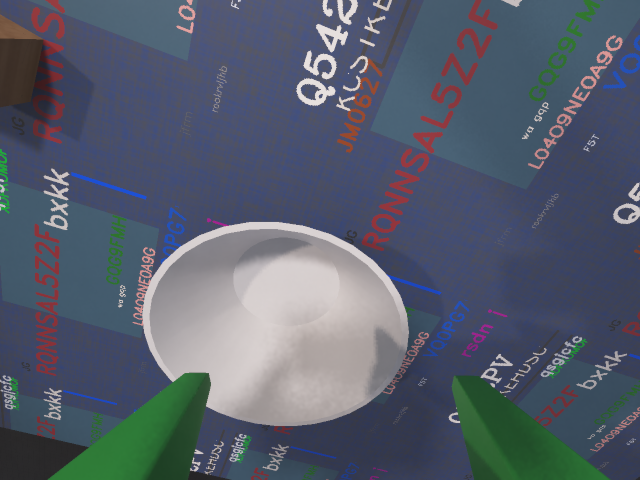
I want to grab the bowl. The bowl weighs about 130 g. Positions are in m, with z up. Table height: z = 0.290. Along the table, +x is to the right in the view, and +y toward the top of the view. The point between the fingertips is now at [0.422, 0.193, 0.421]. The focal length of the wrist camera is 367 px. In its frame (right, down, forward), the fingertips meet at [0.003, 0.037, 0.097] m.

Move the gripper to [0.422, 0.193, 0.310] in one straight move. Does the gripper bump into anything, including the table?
Yes
